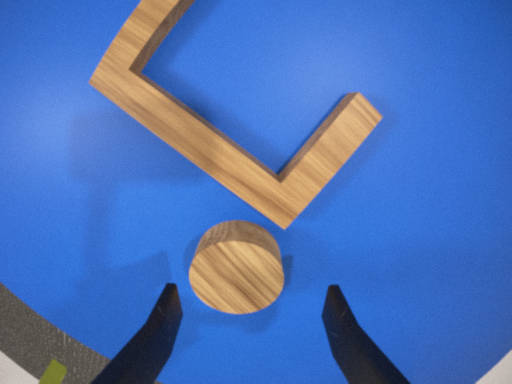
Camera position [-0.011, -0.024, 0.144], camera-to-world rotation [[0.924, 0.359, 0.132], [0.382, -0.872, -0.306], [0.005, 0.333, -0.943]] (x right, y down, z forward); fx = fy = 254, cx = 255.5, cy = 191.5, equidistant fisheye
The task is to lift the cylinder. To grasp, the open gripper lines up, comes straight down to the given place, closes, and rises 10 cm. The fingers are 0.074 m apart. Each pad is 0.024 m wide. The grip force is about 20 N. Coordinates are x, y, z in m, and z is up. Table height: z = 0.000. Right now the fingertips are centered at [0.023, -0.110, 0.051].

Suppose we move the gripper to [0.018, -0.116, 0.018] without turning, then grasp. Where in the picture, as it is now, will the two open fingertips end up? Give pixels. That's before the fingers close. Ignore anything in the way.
[182, 267] and [301, 270]

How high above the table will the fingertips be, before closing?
0.018 m

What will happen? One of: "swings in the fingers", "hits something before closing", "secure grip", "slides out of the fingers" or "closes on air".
secure grip
